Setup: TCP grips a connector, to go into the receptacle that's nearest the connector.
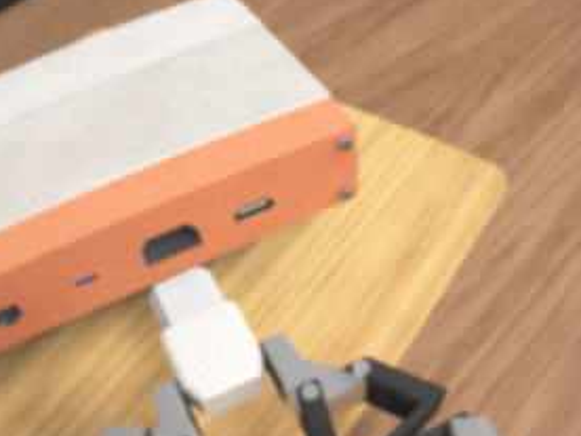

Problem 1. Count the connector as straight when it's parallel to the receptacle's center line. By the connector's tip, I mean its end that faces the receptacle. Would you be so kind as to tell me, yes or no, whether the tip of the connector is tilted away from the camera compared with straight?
No
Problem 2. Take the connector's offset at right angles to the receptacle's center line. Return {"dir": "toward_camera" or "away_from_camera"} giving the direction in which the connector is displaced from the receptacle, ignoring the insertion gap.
{"dir": "toward_camera"}
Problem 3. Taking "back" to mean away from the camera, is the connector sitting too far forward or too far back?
too far forward
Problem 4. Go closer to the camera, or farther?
Farther.
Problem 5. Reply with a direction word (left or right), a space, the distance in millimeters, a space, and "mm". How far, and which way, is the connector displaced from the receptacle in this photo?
left 3.1 mm
